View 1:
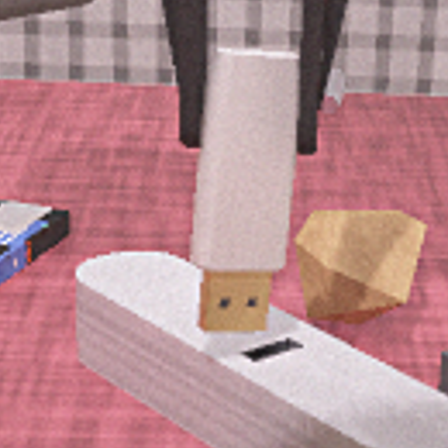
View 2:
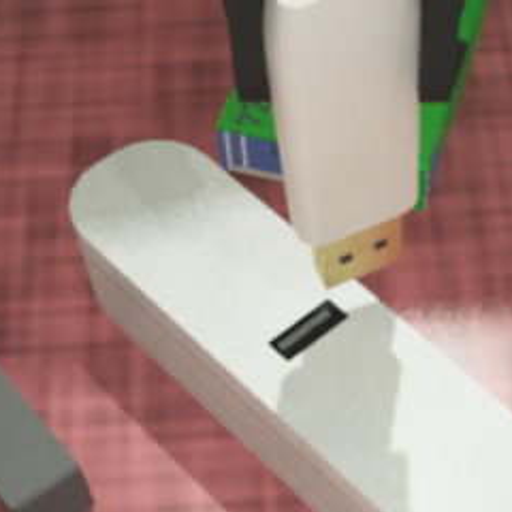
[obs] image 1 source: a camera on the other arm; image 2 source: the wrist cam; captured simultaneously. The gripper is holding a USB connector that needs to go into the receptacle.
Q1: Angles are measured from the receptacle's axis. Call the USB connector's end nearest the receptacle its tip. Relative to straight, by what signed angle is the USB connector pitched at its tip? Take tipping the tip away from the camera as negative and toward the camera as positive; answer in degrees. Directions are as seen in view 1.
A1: +7°
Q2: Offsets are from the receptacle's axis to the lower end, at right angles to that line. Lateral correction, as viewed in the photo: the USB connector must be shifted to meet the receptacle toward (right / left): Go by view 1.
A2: Right
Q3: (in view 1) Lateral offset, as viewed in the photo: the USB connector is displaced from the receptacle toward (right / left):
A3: Left
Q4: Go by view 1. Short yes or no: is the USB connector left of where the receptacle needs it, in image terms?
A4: Yes
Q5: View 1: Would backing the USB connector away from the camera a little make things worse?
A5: No
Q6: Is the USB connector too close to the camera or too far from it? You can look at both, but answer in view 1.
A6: Too close
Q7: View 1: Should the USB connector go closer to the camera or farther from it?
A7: Farther
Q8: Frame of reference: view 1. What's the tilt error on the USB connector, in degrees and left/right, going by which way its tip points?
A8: 3° left
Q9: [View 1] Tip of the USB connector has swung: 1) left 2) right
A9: 1
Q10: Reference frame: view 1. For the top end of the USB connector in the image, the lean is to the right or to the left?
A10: right
